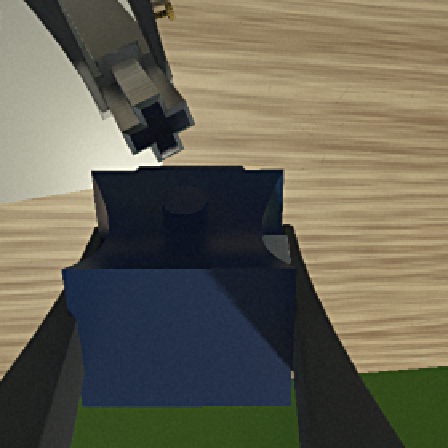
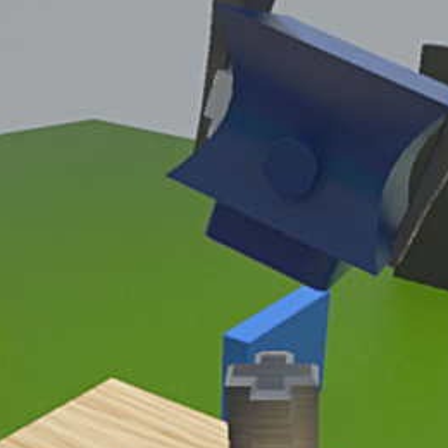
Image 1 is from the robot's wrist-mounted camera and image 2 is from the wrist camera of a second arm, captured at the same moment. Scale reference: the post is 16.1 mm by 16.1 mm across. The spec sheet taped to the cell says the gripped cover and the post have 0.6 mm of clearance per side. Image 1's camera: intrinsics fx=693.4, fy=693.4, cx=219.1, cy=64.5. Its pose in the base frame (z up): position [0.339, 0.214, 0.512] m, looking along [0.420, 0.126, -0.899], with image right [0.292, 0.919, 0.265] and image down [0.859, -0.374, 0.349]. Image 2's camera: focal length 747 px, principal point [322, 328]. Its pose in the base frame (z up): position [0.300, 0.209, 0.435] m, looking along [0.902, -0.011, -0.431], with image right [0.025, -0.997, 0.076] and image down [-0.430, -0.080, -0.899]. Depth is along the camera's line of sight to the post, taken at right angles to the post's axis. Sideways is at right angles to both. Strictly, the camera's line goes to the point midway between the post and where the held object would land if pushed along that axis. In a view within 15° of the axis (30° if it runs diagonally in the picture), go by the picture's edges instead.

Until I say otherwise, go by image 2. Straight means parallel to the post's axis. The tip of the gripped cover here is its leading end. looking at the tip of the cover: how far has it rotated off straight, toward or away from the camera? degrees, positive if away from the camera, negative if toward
+2°

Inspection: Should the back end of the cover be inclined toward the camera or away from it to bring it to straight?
The back end should be inclined 2° away from the camera.

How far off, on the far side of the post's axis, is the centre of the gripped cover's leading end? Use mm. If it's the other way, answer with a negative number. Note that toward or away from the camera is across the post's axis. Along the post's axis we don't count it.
+10.3

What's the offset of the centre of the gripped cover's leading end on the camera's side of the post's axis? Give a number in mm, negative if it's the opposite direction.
-10.3

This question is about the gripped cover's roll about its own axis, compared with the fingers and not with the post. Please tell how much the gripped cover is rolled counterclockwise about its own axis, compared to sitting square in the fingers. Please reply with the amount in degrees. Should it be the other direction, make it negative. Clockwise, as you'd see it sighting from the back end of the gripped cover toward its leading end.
0

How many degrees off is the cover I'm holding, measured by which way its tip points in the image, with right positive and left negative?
-21°

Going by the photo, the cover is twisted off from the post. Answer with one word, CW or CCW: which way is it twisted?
CW

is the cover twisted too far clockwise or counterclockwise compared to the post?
clockwise
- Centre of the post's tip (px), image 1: [160, 130]
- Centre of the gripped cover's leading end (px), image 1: [192, 209]
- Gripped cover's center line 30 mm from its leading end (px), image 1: [184, 320]
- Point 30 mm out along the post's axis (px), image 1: [201, 193]
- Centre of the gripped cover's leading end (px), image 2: [284, 249]
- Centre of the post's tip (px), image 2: [272, 369]
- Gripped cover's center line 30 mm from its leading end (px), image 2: [347, 83]
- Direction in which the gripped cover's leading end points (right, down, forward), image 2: [-0.36, 0.84, 0.41]
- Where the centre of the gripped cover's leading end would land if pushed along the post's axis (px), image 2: [286, 342]
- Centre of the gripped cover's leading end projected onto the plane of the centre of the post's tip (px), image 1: [168, 170]

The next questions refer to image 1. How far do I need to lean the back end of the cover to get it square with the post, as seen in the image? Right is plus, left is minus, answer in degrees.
21°

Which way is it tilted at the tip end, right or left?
right
